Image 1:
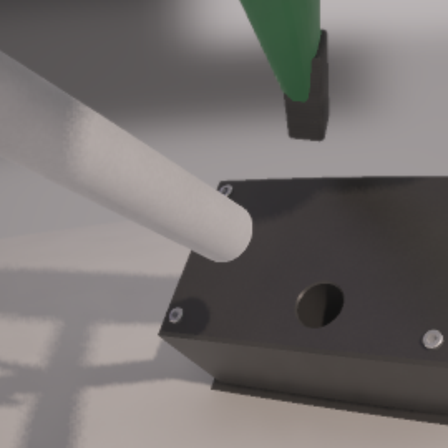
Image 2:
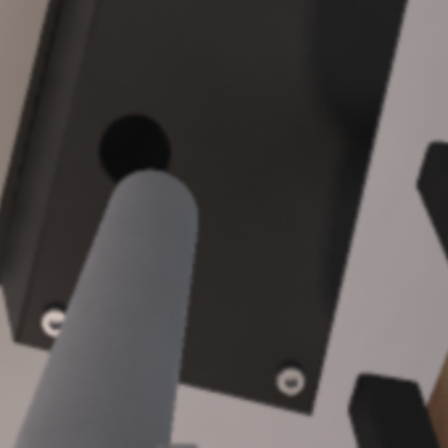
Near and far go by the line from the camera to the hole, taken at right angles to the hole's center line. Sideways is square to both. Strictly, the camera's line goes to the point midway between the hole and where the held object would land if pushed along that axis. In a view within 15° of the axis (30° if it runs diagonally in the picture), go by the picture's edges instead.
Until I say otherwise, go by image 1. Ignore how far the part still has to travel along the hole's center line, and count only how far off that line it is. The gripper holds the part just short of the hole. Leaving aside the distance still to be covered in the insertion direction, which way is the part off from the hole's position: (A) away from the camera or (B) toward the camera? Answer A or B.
B

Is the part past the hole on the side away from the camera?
No

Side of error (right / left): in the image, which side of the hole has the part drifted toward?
Left

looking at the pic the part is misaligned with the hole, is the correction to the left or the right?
to the right

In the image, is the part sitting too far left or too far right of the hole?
Left

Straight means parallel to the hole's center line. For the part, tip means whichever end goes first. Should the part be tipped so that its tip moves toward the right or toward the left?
Its tip should move toward the left.

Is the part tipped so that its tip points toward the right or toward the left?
Its tip points toward the right.

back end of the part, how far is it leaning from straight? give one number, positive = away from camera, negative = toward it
-12°
